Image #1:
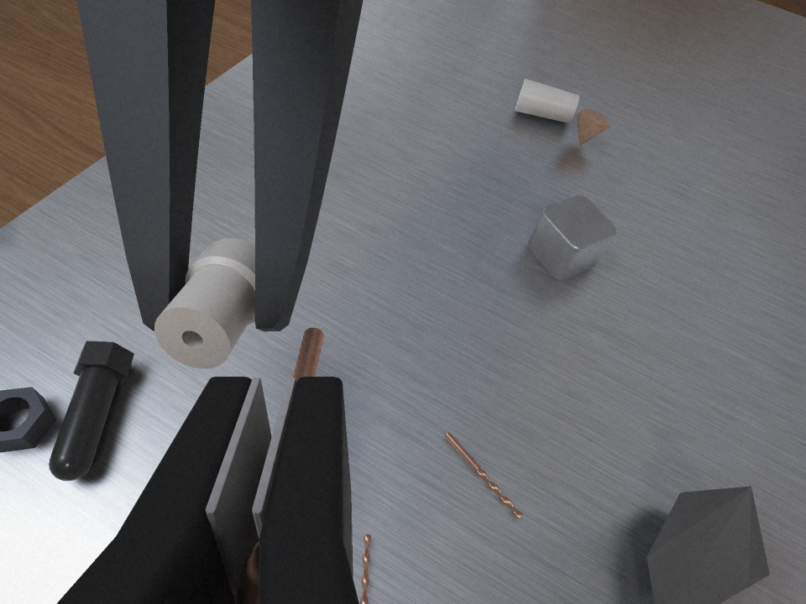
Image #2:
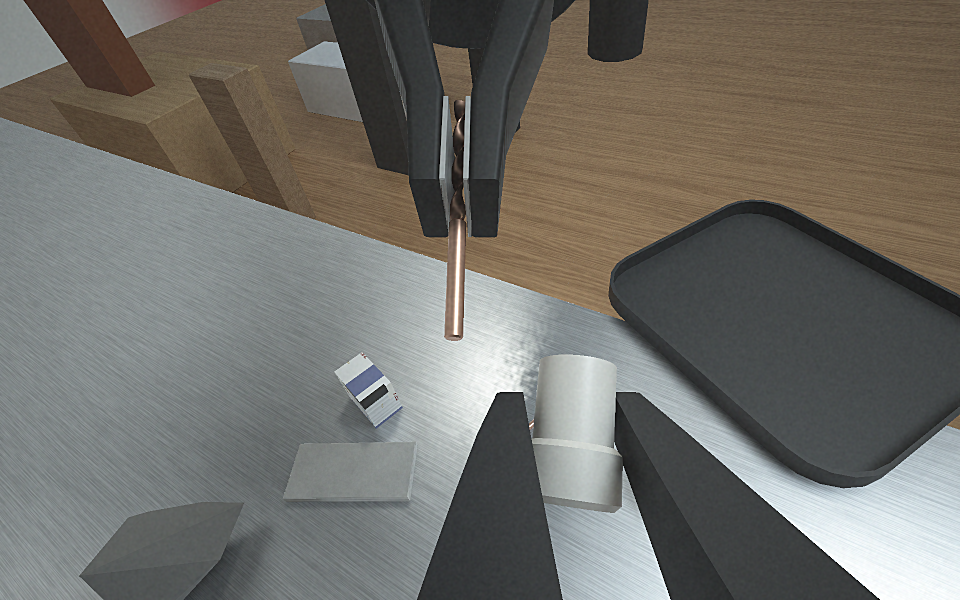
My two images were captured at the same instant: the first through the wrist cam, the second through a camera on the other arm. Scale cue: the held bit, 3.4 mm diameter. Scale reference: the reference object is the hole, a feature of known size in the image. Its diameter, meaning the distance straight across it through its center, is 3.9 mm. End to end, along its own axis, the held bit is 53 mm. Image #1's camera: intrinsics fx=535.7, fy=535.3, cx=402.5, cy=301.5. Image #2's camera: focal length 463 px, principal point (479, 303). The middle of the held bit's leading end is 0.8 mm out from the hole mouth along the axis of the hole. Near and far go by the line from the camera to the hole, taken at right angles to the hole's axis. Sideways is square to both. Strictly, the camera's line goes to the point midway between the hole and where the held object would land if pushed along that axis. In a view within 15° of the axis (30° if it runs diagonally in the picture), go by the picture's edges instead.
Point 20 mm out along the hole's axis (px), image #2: (583, 268)
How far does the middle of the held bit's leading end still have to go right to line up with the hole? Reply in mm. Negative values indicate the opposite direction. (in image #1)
-17.6
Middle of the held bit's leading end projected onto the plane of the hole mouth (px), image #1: (315, 331)
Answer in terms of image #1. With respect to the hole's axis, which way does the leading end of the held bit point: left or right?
Left
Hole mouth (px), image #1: (192, 339)
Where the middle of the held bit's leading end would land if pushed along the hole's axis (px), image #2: (452, 343)
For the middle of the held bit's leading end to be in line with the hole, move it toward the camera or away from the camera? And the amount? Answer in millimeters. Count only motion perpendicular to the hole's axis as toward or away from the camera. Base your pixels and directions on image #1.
Away, 15.3 mm
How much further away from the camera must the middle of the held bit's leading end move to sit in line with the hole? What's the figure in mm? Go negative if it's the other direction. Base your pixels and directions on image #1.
15.3
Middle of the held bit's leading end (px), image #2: (453, 339)
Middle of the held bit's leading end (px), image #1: (314, 334)
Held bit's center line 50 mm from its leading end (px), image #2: (461, 114)
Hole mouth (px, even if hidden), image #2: (577, 365)
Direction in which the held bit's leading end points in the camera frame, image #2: [-0.01, 0.94, -0.33]
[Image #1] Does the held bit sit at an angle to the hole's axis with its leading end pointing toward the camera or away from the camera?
Away
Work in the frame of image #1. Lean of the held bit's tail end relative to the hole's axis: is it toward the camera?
Yes
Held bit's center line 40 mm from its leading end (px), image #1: (262, 555)
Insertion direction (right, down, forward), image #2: [-0.14, 0.93, -0.35]
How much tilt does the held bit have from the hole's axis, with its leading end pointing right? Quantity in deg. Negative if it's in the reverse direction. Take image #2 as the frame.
7
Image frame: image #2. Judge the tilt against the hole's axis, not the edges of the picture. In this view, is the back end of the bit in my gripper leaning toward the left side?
Yes
